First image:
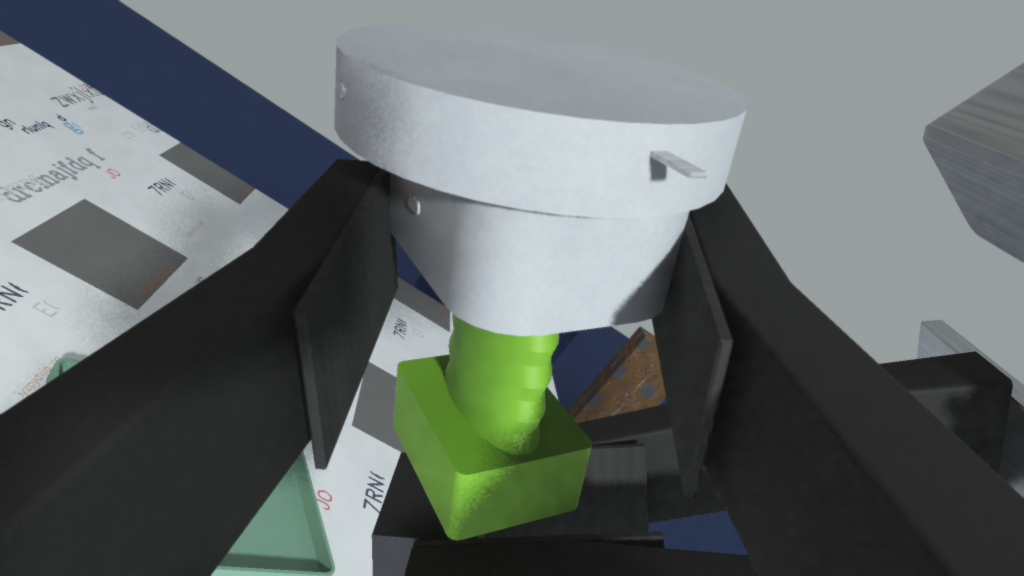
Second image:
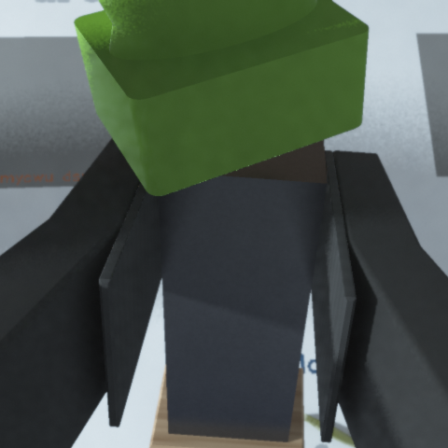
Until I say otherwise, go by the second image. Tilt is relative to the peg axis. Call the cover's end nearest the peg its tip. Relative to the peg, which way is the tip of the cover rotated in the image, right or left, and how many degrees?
Right, 6 degrees
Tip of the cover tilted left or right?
Right
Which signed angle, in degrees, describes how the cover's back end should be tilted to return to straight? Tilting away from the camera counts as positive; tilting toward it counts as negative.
+5°
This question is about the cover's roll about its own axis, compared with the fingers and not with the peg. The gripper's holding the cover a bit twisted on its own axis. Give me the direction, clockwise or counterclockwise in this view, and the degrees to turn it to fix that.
Clockwise, 29°
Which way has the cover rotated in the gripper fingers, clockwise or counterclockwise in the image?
Counterclockwise
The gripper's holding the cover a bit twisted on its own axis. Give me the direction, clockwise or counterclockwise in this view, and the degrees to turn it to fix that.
Clockwise, 29°
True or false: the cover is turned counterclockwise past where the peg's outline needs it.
True
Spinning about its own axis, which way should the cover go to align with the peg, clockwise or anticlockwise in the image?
It should go clockwise.
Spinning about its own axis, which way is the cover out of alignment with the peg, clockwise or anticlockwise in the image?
It's out anticlockwise.
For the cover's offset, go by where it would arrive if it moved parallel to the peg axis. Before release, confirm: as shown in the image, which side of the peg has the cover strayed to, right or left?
Left
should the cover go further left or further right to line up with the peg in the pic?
further right
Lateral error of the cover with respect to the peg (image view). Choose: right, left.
Left
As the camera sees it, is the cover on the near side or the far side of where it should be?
the near side
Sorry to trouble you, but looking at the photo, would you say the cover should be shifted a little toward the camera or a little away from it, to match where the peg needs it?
away
